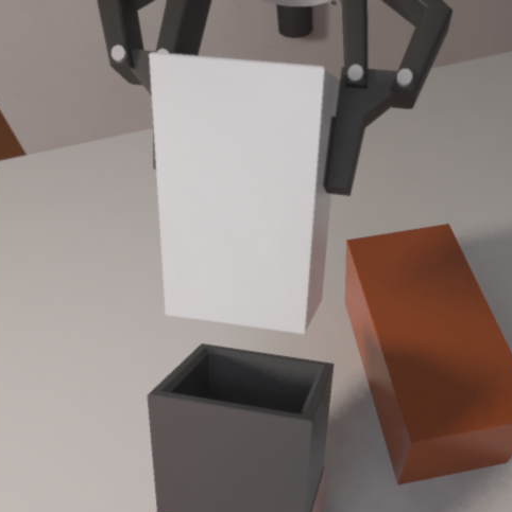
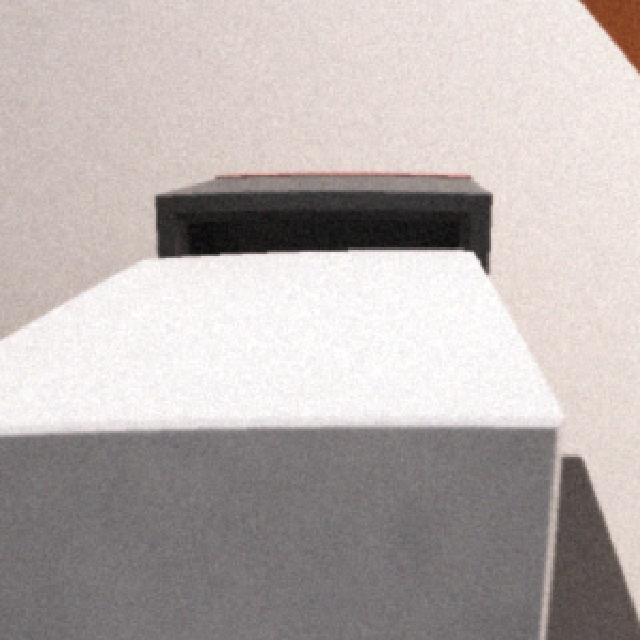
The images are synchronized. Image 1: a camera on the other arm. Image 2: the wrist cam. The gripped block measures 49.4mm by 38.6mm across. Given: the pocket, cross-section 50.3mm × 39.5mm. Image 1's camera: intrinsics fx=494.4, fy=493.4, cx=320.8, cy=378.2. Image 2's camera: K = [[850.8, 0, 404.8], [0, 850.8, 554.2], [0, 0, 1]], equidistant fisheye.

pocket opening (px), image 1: (249, 377)
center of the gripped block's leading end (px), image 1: (249, 307)
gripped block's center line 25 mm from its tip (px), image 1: (251, 241)
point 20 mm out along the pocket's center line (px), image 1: (250, 330)
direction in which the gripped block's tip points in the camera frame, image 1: [-0.08, 0.89, 0.45]
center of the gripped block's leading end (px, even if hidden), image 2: (309, 374)
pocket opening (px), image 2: (321, 325)
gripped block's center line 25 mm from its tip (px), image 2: (289, 428)
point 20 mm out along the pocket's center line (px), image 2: (309, 351)
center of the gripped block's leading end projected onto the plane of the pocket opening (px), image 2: (325, 332)
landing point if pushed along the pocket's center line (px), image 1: (248, 375)
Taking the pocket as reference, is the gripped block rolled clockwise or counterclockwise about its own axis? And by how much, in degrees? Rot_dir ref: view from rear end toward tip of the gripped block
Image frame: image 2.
1° counterclockwise
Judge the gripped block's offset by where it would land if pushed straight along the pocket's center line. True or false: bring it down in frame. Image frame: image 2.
False
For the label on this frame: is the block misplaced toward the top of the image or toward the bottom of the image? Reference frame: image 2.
Bottom
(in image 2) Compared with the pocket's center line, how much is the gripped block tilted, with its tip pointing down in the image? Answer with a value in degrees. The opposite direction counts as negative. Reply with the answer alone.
0
